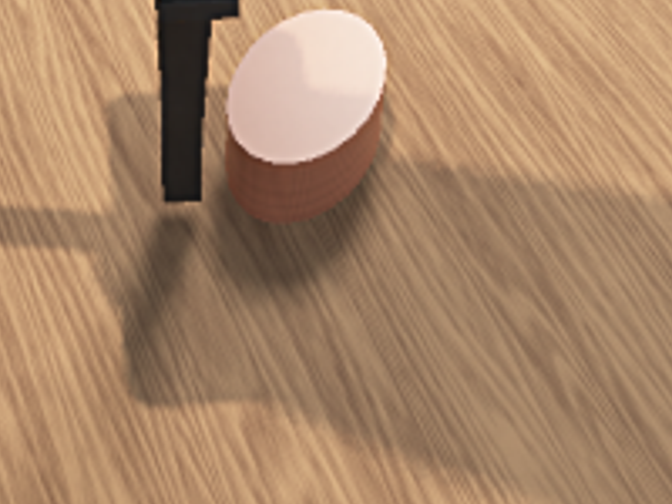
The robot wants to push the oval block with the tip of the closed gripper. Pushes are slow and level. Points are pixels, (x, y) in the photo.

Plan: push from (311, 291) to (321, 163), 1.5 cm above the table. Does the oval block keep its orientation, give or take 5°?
Yes.
